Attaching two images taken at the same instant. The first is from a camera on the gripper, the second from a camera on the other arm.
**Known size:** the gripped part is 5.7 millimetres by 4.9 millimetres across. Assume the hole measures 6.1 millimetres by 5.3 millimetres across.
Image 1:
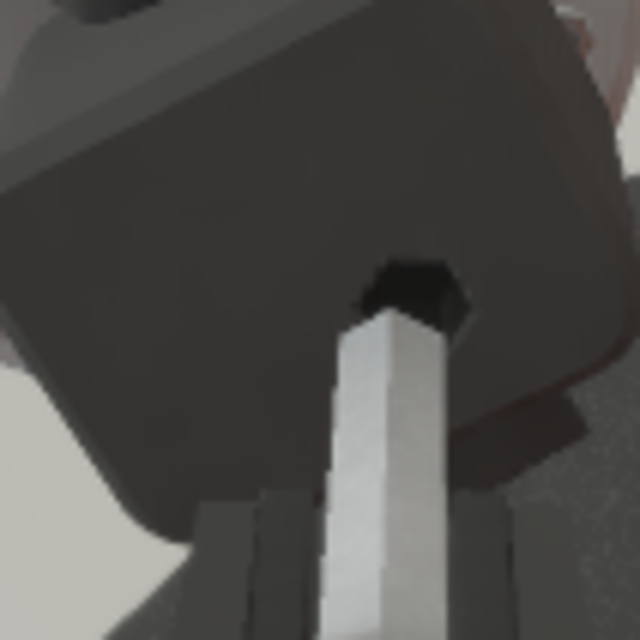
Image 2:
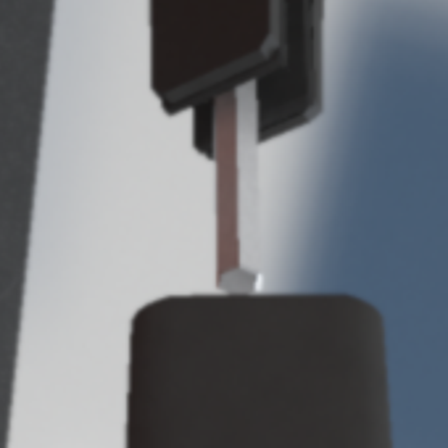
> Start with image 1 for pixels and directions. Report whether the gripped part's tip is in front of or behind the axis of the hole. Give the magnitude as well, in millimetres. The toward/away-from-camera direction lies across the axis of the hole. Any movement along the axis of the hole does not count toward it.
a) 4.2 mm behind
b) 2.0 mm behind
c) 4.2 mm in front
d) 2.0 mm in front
d

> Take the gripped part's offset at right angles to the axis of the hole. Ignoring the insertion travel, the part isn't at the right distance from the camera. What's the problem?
It's too close to the camera.

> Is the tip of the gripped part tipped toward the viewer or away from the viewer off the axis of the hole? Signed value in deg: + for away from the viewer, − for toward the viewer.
-1
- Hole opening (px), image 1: [415, 310]
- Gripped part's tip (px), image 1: [392, 358]
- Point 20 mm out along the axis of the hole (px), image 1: [417, 501]
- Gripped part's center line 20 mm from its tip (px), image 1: [385, 583]
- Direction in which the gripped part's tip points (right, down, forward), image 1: [0.01, -0.43, 0.90]
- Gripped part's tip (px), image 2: [238, 282]
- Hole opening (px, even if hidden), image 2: [217, 354]
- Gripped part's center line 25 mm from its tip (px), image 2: [235, 119]
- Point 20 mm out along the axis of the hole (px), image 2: [217, 210]
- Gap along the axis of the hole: 9.7 mm
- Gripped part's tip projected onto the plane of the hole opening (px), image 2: [238, 354]
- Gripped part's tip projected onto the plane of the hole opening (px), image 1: [393, 275]
